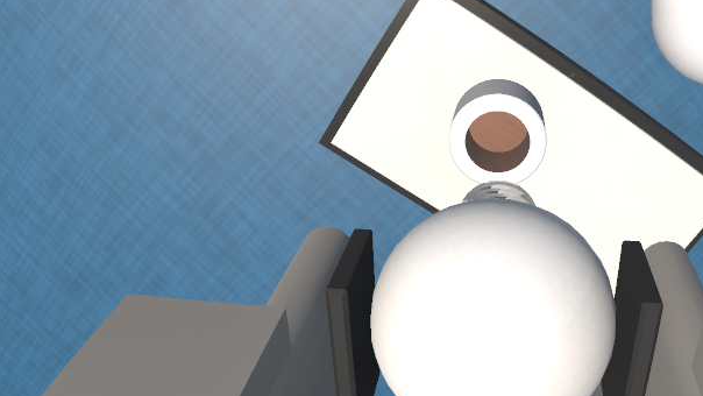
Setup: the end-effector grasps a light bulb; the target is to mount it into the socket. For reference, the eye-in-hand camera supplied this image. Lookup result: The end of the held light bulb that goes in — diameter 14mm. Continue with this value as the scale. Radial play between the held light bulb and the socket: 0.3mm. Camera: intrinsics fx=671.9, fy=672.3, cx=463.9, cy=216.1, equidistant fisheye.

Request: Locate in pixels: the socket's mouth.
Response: [497, 142]

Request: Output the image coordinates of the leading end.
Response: [498, 215]

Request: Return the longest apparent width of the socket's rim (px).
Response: 65 px

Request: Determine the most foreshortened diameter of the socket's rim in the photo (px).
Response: 61 px

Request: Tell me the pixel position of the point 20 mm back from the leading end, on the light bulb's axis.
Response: [495, 273]

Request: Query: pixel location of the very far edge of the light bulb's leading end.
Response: [496, 250]

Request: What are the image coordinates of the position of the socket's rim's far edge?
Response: [496, 172]

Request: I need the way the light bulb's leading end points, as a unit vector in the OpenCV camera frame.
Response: [0.06, -0.42, 0.90]

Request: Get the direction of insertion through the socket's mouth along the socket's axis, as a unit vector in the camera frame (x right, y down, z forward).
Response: [0.06, -0.42, 0.90]

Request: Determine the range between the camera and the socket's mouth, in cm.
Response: 15.2 cm

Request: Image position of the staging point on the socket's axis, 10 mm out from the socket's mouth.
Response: [496, 157]

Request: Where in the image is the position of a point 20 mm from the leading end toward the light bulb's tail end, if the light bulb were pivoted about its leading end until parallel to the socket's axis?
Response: [495, 273]

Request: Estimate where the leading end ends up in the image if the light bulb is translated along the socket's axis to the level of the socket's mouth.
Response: [501, 143]

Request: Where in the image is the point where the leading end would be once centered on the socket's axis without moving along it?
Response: [493, 214]

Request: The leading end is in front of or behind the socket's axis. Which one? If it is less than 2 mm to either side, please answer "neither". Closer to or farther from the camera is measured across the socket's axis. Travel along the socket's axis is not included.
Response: neither
